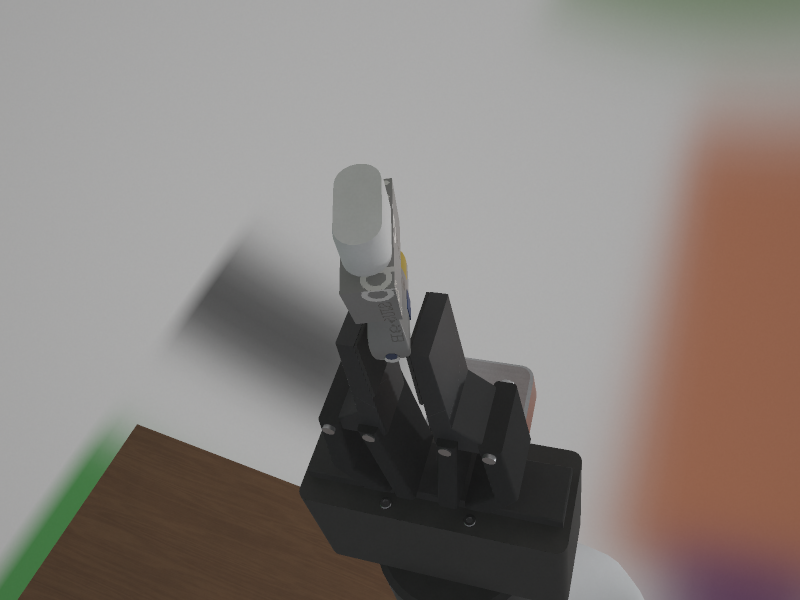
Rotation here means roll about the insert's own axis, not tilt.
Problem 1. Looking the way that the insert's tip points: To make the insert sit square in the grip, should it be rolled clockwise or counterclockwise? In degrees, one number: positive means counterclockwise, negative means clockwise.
16.9
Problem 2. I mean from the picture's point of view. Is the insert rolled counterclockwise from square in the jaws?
Yes
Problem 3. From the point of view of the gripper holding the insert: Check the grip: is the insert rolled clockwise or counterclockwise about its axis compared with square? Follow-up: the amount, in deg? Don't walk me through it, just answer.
Clockwise, 16.9°
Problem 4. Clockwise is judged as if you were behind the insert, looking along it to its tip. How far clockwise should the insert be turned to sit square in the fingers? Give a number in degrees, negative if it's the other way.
-16.9
